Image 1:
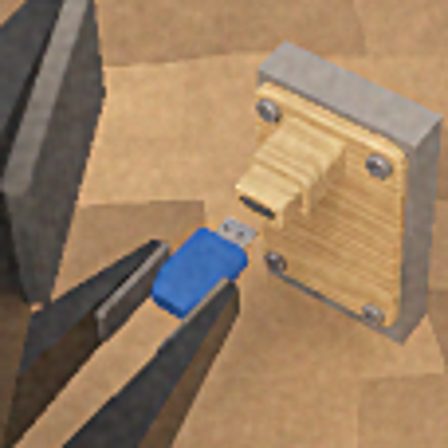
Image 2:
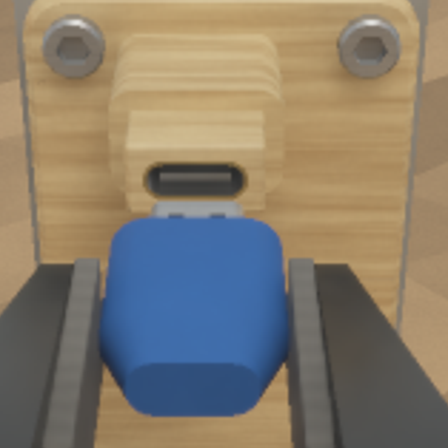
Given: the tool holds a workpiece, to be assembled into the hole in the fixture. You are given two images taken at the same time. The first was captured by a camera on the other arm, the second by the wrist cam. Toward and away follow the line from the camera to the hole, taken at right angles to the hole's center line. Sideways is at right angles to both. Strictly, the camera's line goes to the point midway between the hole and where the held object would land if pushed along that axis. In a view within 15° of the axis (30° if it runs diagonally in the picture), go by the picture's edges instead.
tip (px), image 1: (242, 225)
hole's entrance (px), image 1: (258, 207)
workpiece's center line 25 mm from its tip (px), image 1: (174, 299)
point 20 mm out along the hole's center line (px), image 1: (204, 265)
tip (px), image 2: (197, 212)
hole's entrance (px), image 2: (195, 180)
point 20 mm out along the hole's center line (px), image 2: (192, 292)
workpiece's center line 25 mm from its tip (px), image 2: (193, 372)
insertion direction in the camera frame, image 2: [0.00, -0.53, 0.85]
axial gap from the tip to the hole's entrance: 6.2 mm
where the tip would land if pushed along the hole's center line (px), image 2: (198, 180)
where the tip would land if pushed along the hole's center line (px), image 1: (258, 208)

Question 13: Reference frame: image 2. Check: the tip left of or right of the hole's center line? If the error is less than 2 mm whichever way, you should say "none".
none
